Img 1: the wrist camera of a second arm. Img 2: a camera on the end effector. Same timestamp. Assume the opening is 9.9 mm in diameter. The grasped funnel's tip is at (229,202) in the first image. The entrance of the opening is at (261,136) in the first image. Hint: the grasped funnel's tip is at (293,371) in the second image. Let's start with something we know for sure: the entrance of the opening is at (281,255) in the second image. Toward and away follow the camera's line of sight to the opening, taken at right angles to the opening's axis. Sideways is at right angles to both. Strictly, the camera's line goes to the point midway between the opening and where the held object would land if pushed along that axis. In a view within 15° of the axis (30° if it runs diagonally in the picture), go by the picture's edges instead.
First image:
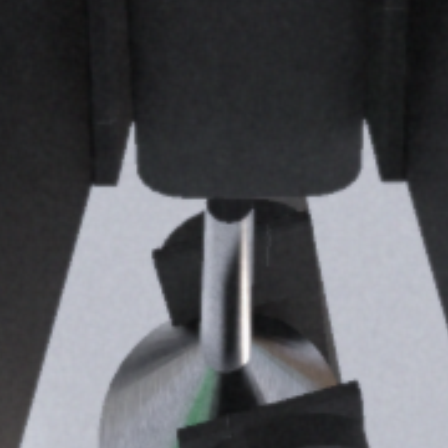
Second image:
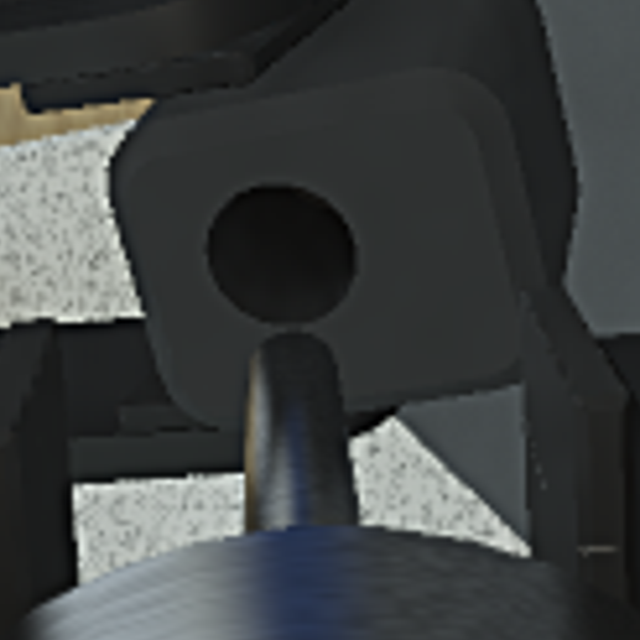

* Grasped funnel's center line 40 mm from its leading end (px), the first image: (224,379)
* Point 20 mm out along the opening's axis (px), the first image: (261,275)
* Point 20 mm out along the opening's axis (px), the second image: (212,387)
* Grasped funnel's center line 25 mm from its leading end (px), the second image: (305,580)
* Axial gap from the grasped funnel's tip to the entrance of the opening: 11.0 mm
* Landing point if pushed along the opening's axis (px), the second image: (324,300)
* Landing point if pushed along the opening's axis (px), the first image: (228,124)
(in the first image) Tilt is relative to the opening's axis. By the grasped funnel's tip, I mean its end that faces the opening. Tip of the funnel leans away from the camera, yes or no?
No
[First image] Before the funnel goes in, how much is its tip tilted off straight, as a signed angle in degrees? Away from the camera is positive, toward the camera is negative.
-12°
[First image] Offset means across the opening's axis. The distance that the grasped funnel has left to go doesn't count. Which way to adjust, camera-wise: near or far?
Near.
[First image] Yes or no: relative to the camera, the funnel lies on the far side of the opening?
Yes
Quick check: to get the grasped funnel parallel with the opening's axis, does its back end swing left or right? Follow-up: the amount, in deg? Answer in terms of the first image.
Right, 2°
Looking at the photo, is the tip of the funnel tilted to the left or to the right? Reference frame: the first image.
To the right.
